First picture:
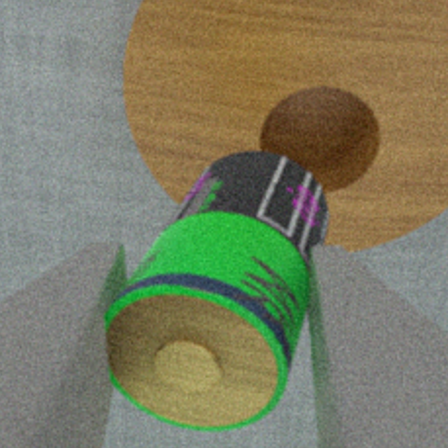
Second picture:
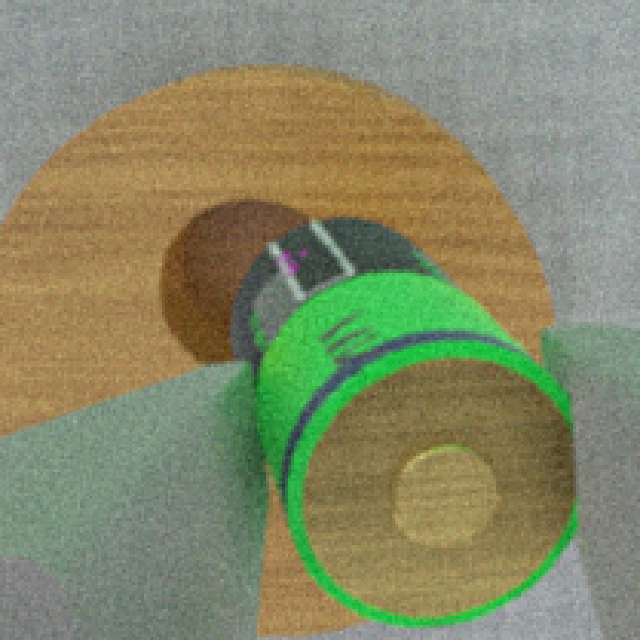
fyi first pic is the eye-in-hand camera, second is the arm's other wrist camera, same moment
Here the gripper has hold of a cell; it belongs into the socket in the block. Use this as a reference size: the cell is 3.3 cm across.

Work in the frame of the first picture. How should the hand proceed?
Tilt the cell's rear end 11° to the right and 4° further from the camera, pivoting on its leading end. Shift the cell 17 mm to the right. Then push it straight in.
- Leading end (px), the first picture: (259, 212)
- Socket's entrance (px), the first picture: (320, 141)
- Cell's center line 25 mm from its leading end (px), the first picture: (235, 264)
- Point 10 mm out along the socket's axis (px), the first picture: (323, 157)
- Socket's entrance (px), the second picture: (251, 290)
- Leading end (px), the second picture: (340, 324)
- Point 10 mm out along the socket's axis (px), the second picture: (246, 304)
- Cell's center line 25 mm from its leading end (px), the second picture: (373, 379)
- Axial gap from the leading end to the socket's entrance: 37 mm
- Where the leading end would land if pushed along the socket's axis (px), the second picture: (344, 270)
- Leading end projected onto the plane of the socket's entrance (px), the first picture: (258, 147)
